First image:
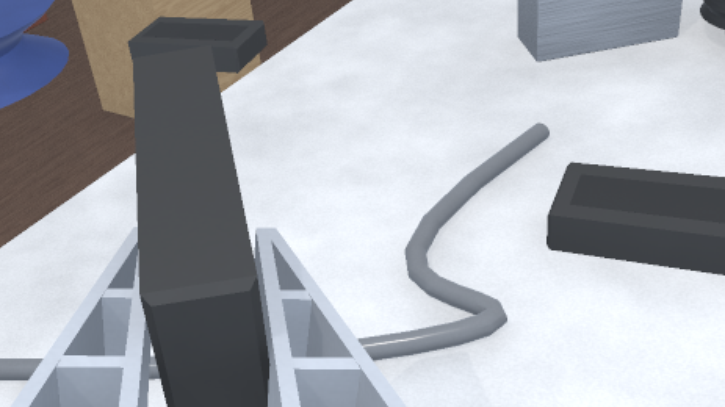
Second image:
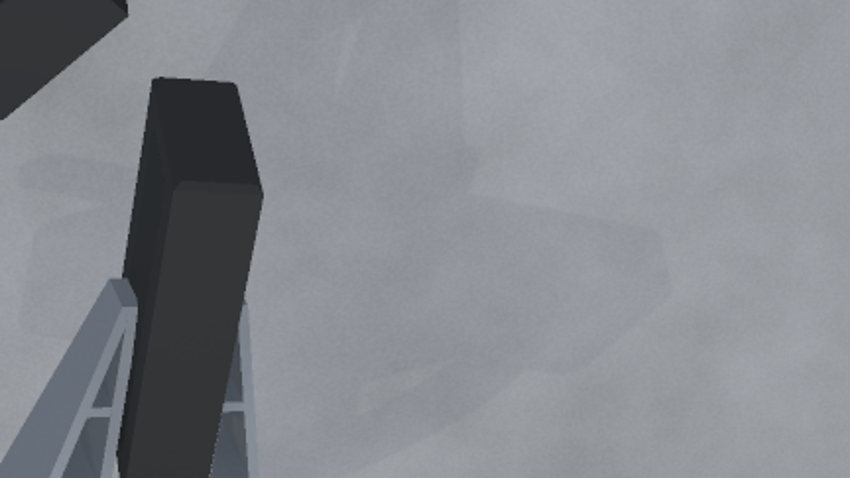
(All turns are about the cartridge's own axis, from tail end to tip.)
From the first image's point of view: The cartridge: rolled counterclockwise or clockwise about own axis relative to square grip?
Counterclockwise
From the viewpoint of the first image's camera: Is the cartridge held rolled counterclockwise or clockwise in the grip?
Counterclockwise
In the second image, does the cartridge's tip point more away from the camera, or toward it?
Toward
